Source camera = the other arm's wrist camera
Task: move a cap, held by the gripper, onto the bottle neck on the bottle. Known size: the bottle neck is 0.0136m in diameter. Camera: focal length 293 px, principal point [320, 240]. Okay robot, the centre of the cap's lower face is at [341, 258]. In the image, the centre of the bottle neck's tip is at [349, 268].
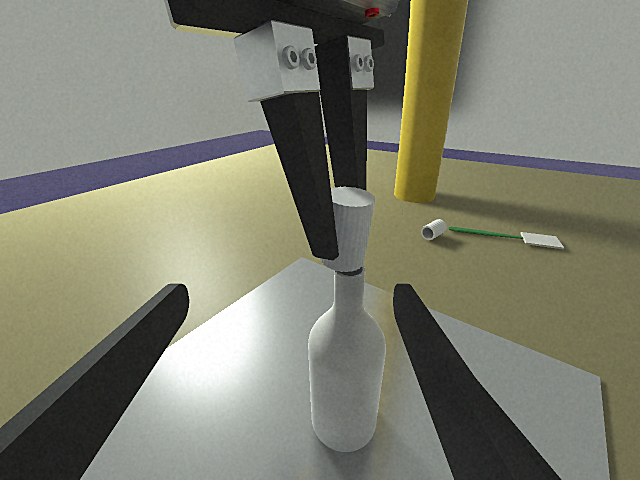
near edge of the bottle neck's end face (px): [349, 277]
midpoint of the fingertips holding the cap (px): [341, 246]
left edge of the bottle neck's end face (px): [334, 267]
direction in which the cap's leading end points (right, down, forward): [-0.07, 0.85, 0.52]
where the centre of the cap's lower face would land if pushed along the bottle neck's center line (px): [341, 265]
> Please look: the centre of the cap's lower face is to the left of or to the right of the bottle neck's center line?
left
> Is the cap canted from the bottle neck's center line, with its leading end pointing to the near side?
no
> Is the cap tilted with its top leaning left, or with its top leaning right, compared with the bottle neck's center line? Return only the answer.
right
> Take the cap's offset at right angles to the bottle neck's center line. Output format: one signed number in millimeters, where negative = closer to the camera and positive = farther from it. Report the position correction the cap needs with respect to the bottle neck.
-2
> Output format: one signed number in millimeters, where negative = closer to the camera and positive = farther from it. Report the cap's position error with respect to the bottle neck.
2
